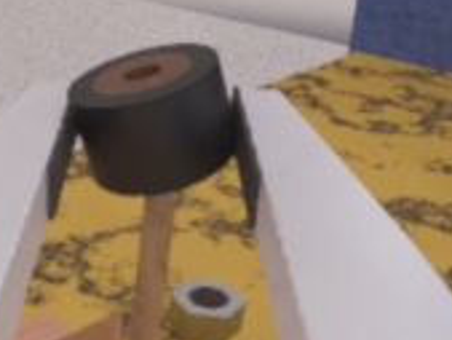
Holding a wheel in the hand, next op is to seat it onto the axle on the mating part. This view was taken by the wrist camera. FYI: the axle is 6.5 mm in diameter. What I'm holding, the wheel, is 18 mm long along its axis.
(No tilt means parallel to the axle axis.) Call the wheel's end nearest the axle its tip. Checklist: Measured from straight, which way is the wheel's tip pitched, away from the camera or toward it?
The tip is pitched 6.2° away from the camera.
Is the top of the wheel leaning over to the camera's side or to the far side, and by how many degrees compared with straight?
To the camera's side, 6.2 degrees.
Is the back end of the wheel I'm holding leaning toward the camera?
Yes.
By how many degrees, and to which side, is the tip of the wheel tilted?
20.0° to the right
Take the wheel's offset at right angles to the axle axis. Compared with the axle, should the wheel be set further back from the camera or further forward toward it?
Further back
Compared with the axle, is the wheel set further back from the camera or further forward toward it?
Further forward
